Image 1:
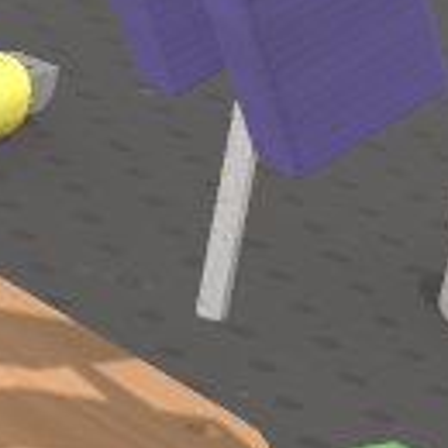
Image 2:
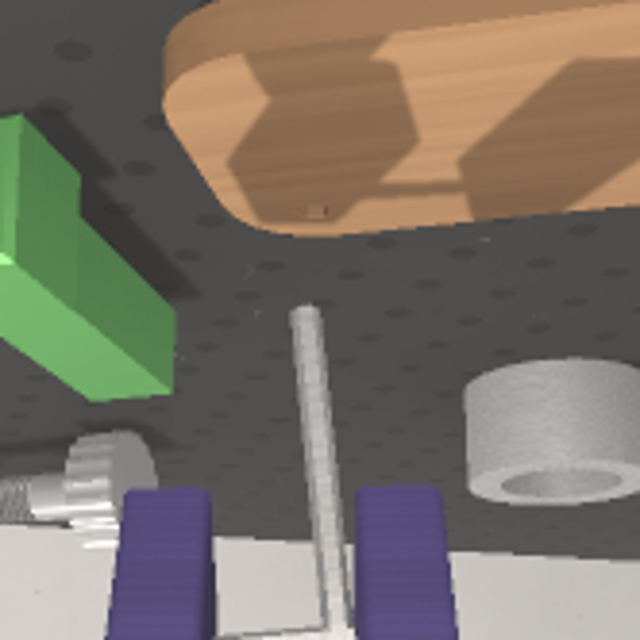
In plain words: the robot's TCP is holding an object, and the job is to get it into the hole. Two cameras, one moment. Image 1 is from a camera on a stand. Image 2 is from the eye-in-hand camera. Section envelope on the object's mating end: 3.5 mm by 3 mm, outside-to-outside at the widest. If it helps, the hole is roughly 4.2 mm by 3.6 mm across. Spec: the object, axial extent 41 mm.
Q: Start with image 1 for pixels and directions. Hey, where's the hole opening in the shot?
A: (204, 429)
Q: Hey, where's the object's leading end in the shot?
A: (211, 316)
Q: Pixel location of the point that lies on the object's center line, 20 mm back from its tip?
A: (243, 145)
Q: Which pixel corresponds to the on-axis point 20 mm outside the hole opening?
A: (247, 268)
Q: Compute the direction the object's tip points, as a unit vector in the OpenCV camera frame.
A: [-0.19, 0.97, 0.16]
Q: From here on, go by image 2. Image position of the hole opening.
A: (312, 211)
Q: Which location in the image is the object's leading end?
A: (305, 309)
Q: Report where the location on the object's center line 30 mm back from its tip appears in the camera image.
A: (330, 555)
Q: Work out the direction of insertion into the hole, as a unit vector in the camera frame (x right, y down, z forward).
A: [-0.01, -0.97, 0.26]
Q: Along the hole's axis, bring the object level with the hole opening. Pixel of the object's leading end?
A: (304, 197)
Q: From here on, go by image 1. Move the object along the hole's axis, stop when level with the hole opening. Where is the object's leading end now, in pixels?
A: (179, 434)
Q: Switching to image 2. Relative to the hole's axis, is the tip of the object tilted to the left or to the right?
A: left
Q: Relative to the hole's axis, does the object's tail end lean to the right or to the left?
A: right
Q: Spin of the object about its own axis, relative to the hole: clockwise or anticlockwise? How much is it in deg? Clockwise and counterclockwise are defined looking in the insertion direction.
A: Hard to tell from this view: probably between 39° clockwise and 7° clockwise. A closer look or another angle would help.
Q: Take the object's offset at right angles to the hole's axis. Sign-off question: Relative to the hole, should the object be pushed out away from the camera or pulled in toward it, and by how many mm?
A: Out away from the camera, 4.1 mm
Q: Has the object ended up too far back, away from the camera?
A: No
